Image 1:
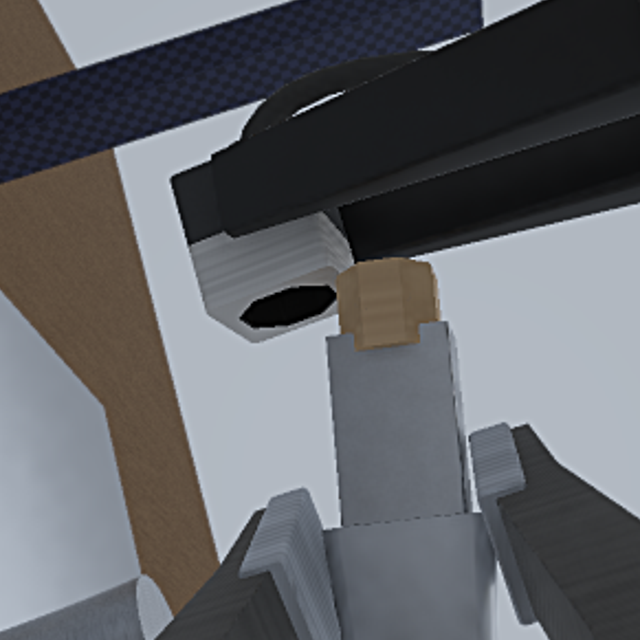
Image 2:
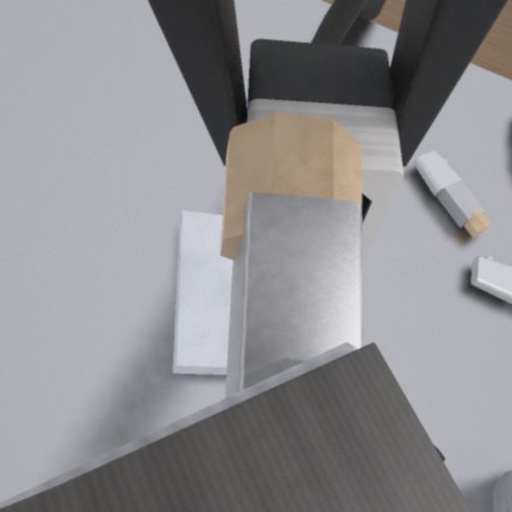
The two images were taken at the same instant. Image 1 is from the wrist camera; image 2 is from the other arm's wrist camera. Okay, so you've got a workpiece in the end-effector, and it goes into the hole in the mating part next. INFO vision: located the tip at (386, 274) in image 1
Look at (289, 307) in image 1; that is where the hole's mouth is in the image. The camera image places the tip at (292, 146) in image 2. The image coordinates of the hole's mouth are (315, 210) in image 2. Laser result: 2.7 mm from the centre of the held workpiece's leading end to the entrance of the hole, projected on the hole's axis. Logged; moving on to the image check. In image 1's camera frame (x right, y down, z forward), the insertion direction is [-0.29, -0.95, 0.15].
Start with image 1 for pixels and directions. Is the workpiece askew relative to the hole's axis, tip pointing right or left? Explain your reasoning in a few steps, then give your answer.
Tip at (386, 274)
50 mm back along its center line: (415, 587)
If it were straight, that would be at (478, 574)
The difference has a component of 63.7 px left
At about 6.53 px/mm, that's 63.7 / 6.53 = 9.8 mm
Its back end leans asin(9.8 / 50) = 11° that way, so its tip points right
Final answer: Right
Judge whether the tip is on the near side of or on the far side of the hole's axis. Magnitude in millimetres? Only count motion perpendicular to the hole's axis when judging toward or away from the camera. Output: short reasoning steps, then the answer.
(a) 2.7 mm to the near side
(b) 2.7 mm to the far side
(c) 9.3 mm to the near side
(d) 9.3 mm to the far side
Image 1: tip at (386, 274), hole at (289, 307)
Image 2: tip at (292, 146), hole at (315, 210)
Let g be the gap along the axis, d the offset away from image 1's camera, and s the offset to the right in image 1
s ≈ 16.7 mm
In image 1 it looks -1.0 mm out along the axis: 0.94 g + 0.35 d - 0.02 s = -1.0
In image 2 it looks -2.6 mm across the axis (right is positive): 0.93 d + 0.36 s = -2.6
Solving: g = 2.7 mm, d = -9.3 mm
Final answer: c
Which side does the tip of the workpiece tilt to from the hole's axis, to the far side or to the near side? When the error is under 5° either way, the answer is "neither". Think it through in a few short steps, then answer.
If it were straight, the workpiece would be seen about 69° from end-on
It's seen about 71° from end-on
Its back end leans 71 - 69 = 2° to the far side, so its tip points to the near side
Final answer: neither
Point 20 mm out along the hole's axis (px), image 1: (321, 418)
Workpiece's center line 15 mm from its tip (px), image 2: (288, 265)
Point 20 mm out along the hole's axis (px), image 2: (320, 333)
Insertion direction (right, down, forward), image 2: [-0.01, -0.89, 0.46]
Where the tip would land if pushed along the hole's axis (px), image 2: (291, 129)
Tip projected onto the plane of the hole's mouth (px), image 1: (381, 259)
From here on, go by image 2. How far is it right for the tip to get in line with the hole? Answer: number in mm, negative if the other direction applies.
3.0
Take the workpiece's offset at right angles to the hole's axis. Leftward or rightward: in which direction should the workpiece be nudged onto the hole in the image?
Rightward
